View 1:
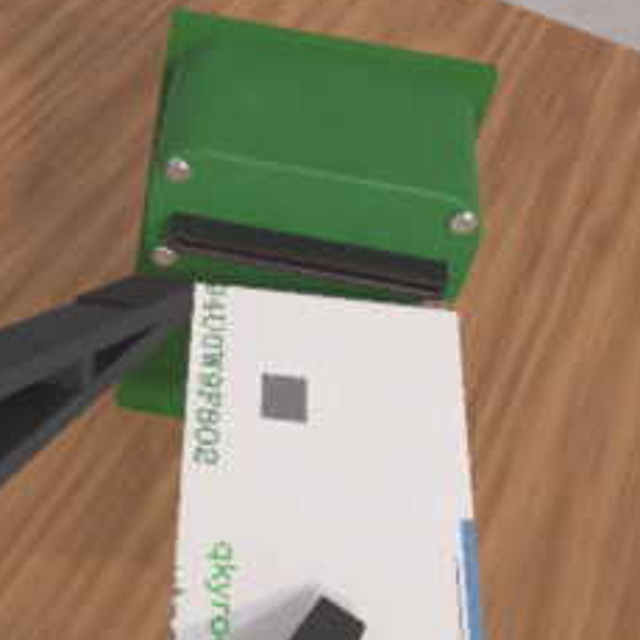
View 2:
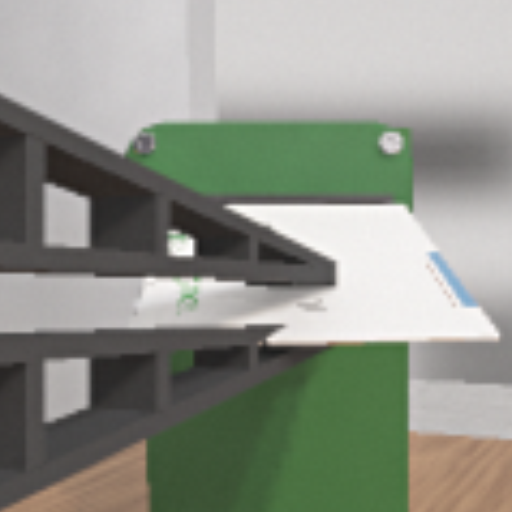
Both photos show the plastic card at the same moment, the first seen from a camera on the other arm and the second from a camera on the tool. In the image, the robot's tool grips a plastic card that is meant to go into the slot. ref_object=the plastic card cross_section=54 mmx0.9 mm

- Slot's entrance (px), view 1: (305, 266)
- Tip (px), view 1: (325, 297)
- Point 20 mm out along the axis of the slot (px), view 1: (300, 341)
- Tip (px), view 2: (285, 206)
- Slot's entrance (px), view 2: (267, 207)
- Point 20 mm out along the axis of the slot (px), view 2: (261, 205)
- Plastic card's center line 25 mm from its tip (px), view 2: (291, 234)
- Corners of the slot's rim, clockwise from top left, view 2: (151, 202), (384, 202), (384, 212), (151, 212)
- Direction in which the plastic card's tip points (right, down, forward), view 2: [-0.08, -0.32, 0.94]
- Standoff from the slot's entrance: 7.5 mm
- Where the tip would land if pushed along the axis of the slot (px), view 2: (286, 207)
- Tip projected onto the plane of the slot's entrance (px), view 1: (327, 270)

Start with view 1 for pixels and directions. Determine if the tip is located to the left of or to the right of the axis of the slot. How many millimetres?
4.5 mm right

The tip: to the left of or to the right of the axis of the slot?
Right

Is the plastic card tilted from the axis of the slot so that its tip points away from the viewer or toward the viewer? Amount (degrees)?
15 degrees toward

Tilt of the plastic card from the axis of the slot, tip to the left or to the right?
Left

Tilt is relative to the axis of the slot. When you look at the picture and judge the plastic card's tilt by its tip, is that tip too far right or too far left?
The tip is too far left.
